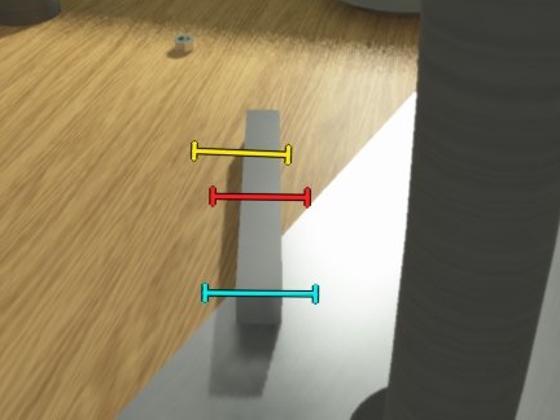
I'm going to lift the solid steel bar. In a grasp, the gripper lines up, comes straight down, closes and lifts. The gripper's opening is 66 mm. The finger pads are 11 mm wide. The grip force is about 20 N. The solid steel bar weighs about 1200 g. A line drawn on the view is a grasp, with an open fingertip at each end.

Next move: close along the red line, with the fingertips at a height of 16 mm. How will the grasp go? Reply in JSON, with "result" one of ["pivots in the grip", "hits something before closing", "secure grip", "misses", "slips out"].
{"result": "secure grip"}
